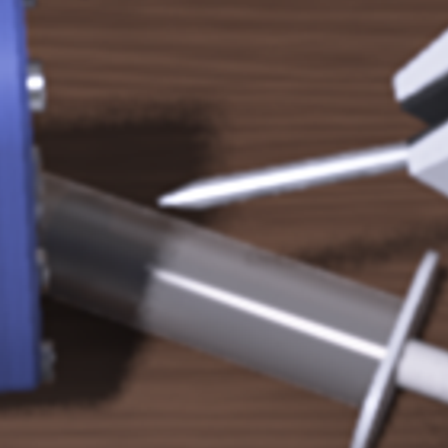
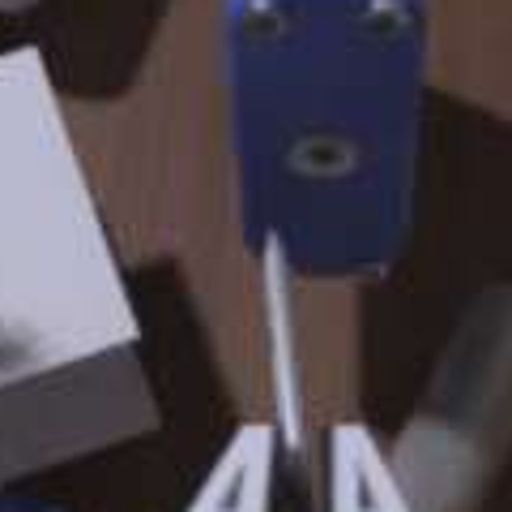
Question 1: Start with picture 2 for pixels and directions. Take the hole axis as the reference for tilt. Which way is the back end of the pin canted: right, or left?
It's canted right.
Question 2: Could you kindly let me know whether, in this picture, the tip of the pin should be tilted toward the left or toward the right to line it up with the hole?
The tip should be tilted toward the right.
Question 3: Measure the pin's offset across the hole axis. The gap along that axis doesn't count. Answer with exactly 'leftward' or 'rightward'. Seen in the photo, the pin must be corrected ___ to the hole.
rightward
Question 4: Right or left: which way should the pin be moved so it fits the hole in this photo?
right
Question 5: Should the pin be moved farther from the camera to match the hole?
Yes
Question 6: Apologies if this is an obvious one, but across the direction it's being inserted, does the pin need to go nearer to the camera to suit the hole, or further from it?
further
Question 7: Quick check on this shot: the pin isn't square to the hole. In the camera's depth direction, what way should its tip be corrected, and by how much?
Toward the camera, 4°
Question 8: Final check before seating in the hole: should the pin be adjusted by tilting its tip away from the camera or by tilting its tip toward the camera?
It should be adjusted by tilting its tip 4° toward the camera.
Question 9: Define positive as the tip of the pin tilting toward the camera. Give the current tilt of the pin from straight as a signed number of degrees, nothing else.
-4
